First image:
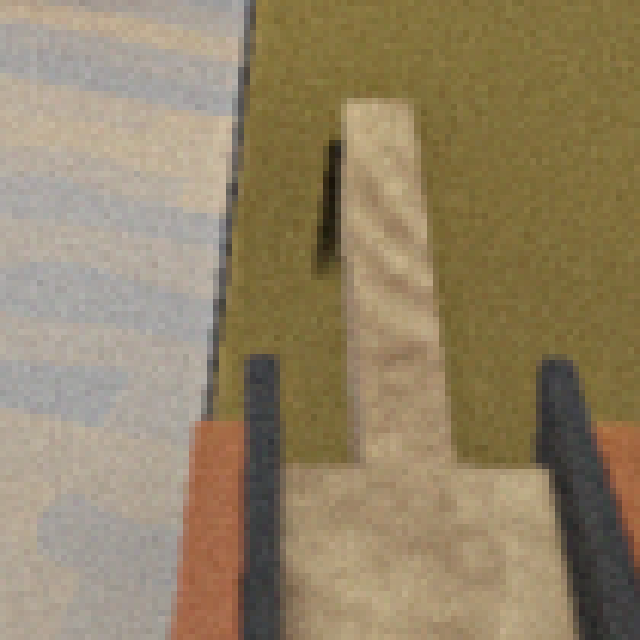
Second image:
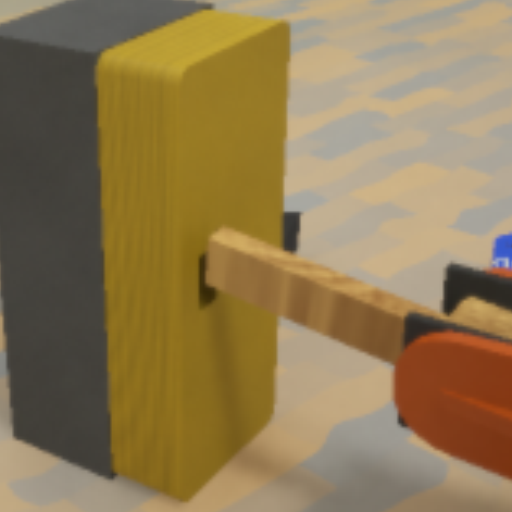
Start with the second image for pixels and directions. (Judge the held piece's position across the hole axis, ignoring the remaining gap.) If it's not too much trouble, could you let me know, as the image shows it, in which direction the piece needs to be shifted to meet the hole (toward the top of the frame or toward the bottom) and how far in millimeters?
Toward the bottom of the frame, 5 mm
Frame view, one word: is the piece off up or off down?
up
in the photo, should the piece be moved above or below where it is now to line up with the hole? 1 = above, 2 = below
2
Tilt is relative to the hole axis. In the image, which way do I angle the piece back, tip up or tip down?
Tip down
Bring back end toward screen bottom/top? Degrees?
Toward screen top, 6°
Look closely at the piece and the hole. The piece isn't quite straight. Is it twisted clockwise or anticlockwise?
anticlockwise
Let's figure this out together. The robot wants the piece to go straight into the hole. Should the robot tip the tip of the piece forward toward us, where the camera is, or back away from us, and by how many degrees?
Back away from us, 4 degrees.
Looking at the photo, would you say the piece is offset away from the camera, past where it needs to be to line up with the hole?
No
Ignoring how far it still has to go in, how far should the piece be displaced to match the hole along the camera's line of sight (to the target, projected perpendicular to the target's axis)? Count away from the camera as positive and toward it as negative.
+2 mm
